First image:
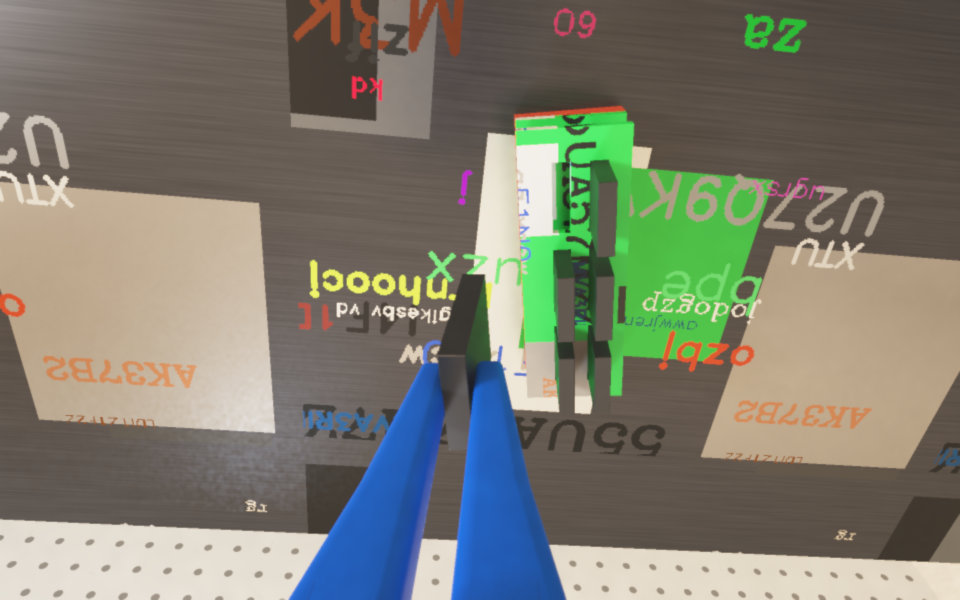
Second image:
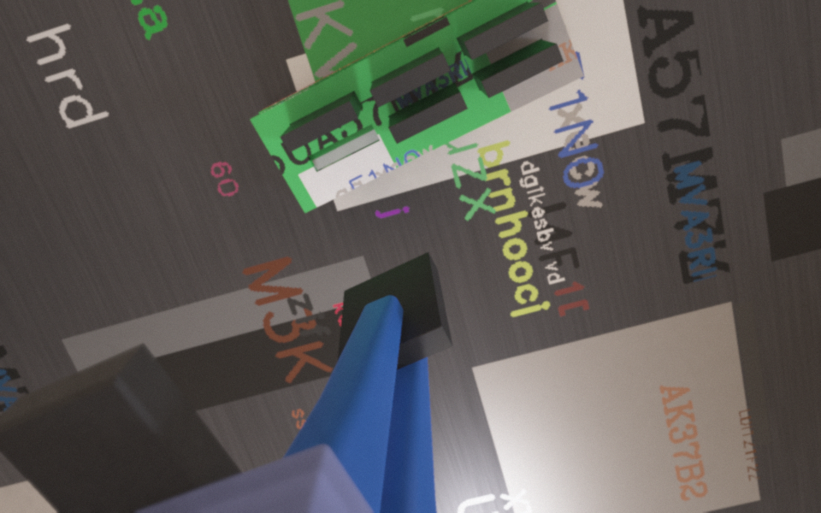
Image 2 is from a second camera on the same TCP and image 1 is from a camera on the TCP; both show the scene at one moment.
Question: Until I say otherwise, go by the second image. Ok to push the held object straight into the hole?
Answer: No. Swing the held object's back end 2.3 degrees left and 3.4 degrees closer to the camera, pivoting on its leading end. Move the held object 22.4 mm left and 19.0 mm closer to the camera. Then slide it straight in.
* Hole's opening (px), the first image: [561, 198]
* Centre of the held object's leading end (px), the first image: [477, 316]
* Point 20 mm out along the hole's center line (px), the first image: [565, 218]
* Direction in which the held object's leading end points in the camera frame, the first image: [0.12, -0.49, 0.86]
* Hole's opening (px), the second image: [343, 148]
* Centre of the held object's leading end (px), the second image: [390, 279]
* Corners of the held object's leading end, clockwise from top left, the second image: [344, 290], [428, 251], [437, 268], [354, 306]
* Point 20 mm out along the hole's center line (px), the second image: [339, 160]
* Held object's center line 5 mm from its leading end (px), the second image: [391, 287]
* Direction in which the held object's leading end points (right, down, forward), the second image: [-0.05, -0.44, 0.90]
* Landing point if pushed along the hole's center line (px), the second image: [392, 204]
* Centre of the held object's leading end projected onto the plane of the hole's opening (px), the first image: [486, 218]
